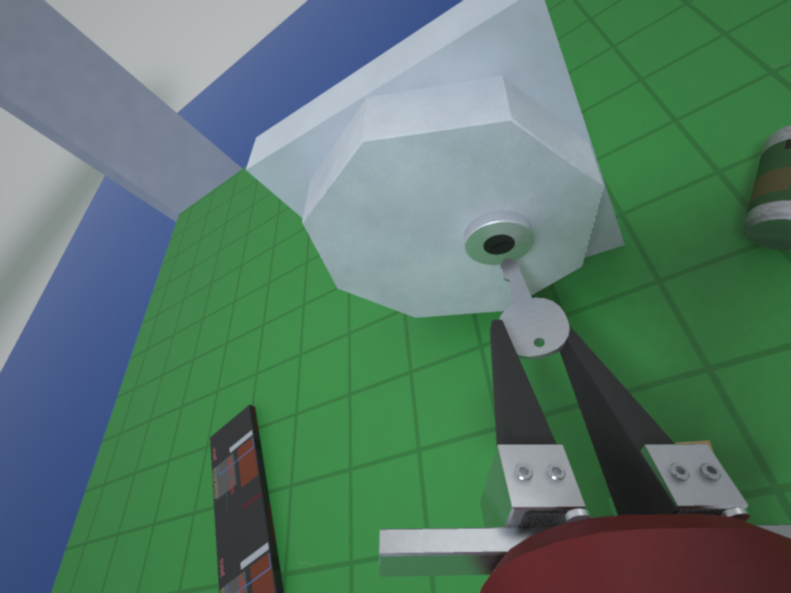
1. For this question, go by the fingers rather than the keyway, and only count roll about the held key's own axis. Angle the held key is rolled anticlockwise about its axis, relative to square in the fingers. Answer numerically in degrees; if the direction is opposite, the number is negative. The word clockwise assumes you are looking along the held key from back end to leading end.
22
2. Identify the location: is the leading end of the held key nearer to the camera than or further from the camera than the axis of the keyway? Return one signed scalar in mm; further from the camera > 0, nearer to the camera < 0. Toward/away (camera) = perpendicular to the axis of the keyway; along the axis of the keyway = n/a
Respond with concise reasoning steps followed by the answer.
Leading end at (505, 260), keyway at (499, 244)
Gap along the axis ≈ 3.7 mm
Pushed straight in, it lands at (505, 253)
Its miss has a component of 9.6 px further from the camera
Scale that way ≈ 1.42 px/mm
Offset = 9.6 / 1.42 = 6.8 mm
=> 6.8
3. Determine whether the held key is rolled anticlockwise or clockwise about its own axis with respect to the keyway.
clockwise
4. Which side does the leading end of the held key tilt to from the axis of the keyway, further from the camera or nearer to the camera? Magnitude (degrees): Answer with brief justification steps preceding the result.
If it were straight, the held key would be seen about 53° from end-on
It's seen about 50° from end-on
Its back end leans 53 - 50 = 3° nearer to the camera, so its leading end points further from the camera
=> further, 3 degrees
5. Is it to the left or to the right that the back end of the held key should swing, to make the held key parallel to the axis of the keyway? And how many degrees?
left, 10 degrees
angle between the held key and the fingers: 14 degrees
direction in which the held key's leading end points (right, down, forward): [-0.13, -0.76, 0.64]
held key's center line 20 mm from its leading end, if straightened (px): (511, 297)
